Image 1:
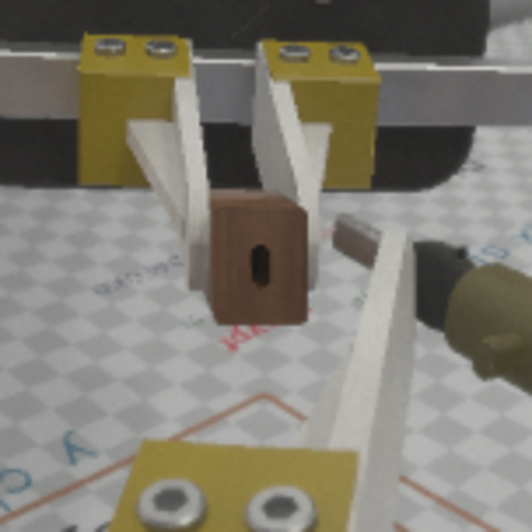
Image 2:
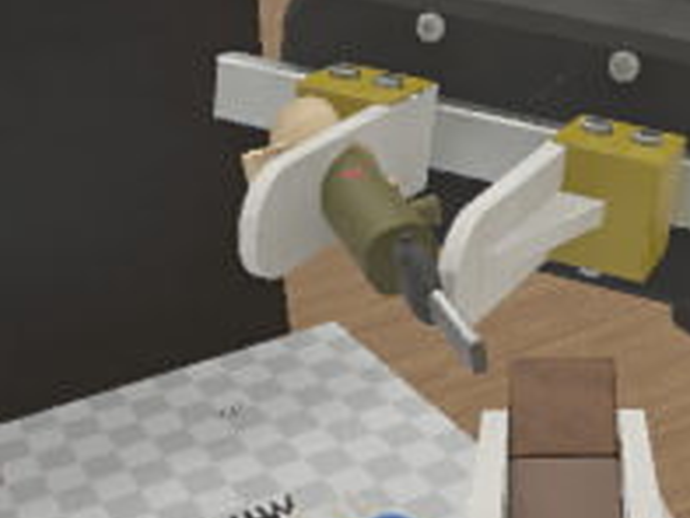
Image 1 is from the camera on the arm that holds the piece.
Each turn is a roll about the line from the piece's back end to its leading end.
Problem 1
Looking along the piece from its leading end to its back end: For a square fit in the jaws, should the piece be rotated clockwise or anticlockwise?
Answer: clockwise
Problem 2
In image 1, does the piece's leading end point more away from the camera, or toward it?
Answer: away
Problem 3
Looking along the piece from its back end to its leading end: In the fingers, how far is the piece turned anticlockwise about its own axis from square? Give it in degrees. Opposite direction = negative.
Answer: -13
